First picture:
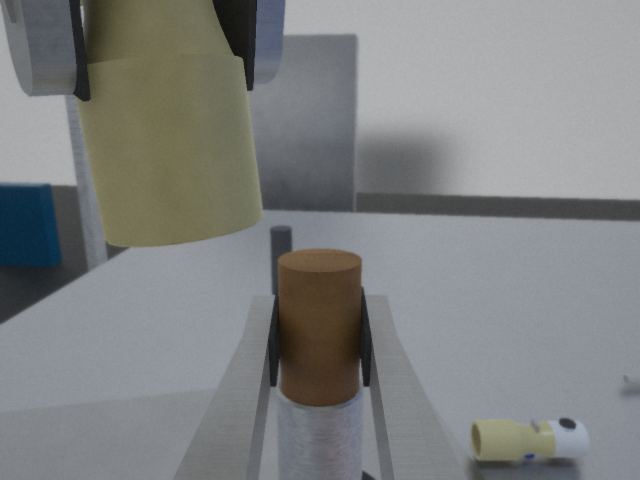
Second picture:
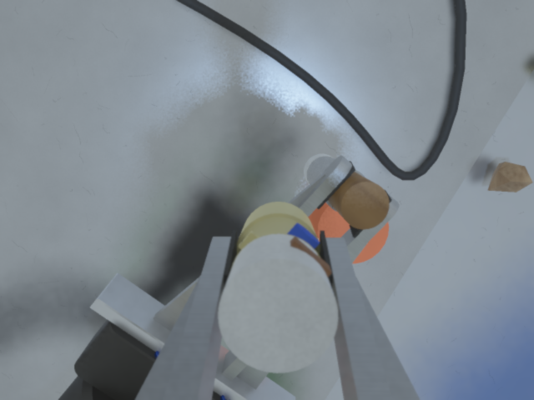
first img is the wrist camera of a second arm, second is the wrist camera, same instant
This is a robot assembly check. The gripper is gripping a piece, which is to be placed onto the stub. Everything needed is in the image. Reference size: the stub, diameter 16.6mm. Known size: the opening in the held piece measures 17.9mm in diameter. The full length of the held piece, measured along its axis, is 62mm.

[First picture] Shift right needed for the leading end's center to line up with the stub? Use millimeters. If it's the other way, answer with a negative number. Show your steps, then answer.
Leading end at (187, 227), stub at (319, 259)
Gap along the axis ≈ 12.1 mm
Pushed straight on, it lands at (192, 305)
Its miss has a component of 126.7 px left
Scale that way ≈ 5.77 px/mm
Offset = 126.7 / 5.77 = 22.0 mm
=> 22.0
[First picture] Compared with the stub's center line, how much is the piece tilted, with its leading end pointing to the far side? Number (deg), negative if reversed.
-1
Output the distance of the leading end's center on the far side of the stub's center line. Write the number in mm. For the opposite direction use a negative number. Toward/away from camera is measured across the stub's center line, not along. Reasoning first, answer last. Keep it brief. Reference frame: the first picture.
The first picture: leading end at (187, 227), stub at (319, 259)
The second picture: leading end at (278, 236), stub at (365, 205)
Let g be the gap along the axis, d the offset away from the first picture's camera, and s the offset to the right in the first picture
s ≈ -22.0 mm
In the first picture it looks 4.7 mm out along the axis: 0.96 g + 0.28 d + 0.03 s = 4.7
In the second picture it looks 24.1 mm across the axis (down is positive): -1.0 d - 0.09 s = 24.1
Solving: g = 12.0 mm, d = -22.1 mm
=> -22.1
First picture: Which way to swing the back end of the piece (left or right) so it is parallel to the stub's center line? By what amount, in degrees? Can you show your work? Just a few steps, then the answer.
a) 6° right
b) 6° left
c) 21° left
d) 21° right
Leading end at (187, 227)
20 mm back along its center line: (163, 84)
If it were straight, that would be at (177, 83)
The difference has a component of 15.2 px left
At about 7.56 px/mm, that's 15.2 / 7.56 = 2.0 mm
Its back end leans asin(2.0 / 20) = 6° that way, so its leading end points right
=> a
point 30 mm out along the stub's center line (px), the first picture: (319, 102)
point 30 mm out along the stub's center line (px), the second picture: (395, 229)
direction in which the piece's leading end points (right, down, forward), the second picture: [0.03, -0.13, 0.99]
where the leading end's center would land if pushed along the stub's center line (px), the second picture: (275, 226)
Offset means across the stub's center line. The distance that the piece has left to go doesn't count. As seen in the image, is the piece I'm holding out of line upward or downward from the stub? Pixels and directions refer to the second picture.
downward
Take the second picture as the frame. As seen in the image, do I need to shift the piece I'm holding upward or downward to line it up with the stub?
upward
